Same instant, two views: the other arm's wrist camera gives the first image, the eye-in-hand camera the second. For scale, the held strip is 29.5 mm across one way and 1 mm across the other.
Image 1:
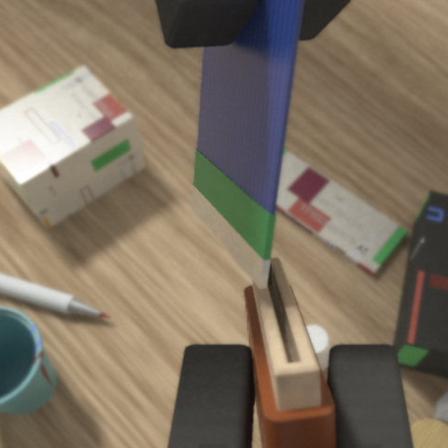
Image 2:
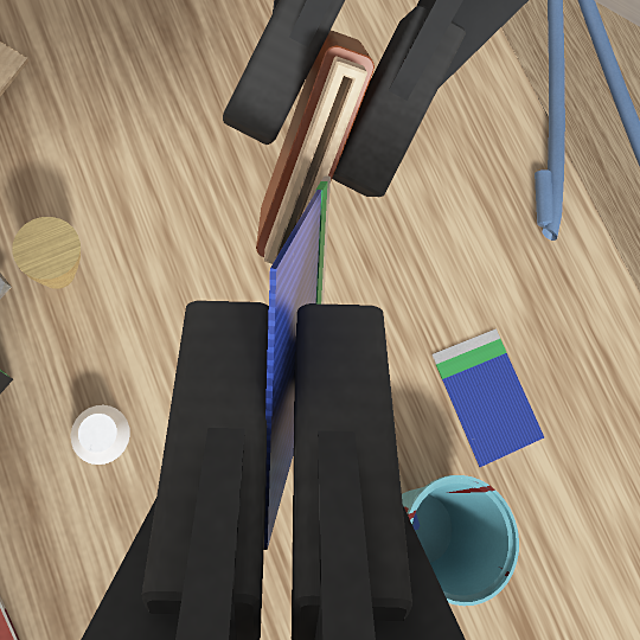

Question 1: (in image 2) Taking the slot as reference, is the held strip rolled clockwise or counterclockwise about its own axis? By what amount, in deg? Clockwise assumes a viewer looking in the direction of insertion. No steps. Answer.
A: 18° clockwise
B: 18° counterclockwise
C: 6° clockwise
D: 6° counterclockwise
B
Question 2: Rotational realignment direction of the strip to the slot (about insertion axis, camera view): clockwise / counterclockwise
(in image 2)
clockwise
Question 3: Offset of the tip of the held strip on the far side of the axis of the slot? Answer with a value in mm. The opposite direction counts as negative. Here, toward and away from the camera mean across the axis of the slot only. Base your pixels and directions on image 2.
+14.5
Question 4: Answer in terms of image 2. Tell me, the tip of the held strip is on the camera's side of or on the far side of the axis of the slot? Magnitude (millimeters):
far side, 14.5 mm
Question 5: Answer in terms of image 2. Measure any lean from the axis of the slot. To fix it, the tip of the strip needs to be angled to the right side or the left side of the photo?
It needs to be angled to the left side.
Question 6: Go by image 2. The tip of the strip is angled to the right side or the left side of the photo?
It is angled to the right side.
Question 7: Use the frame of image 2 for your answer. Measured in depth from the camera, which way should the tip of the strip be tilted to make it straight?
Toward the camera
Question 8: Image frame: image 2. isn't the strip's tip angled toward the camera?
no
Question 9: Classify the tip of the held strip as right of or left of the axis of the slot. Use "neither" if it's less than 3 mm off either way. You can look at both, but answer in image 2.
neither
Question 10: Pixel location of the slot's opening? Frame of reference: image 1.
(277, 302)
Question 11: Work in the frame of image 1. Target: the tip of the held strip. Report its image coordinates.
(224, 242)
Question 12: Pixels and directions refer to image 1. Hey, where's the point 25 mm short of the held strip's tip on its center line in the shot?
(241, 61)
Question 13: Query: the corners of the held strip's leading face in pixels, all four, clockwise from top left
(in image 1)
(192, 208), (197, 208), (265, 287), (258, 287)
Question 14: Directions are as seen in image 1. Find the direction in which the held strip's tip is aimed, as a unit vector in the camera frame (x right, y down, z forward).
[-0.14, 0.88, 0.46]
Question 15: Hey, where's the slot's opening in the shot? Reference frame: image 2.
(312, 172)
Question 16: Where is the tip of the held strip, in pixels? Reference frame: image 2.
(322, 270)
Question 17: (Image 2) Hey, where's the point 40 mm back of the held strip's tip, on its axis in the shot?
(276, 395)
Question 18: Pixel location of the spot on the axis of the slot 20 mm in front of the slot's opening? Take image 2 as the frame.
(316, 221)
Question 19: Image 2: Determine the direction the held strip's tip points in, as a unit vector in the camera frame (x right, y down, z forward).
[0.17, -0.27, 0.95]
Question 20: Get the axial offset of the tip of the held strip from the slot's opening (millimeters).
4.4 mm
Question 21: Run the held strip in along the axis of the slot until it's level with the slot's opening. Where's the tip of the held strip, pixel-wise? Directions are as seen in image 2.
(321, 259)
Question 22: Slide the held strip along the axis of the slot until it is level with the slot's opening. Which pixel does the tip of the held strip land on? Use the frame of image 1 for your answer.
(227, 270)
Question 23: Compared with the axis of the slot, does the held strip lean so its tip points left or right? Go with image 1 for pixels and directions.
left
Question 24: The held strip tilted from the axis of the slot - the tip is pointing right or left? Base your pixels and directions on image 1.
left
